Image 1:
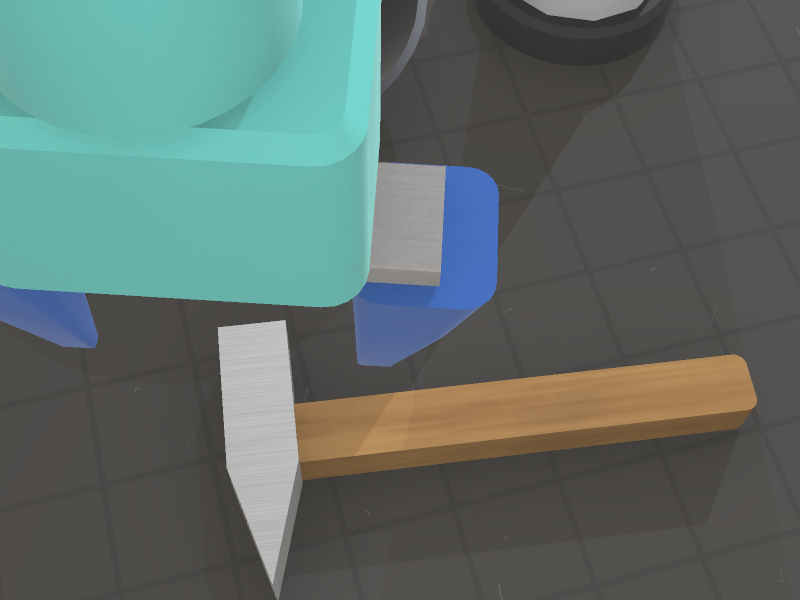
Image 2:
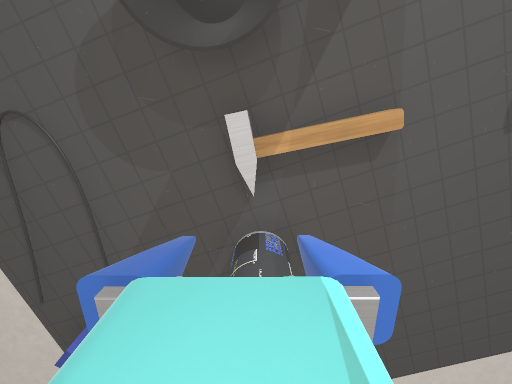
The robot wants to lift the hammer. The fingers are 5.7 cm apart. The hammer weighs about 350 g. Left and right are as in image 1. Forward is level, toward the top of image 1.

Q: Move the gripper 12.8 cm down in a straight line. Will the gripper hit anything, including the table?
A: No
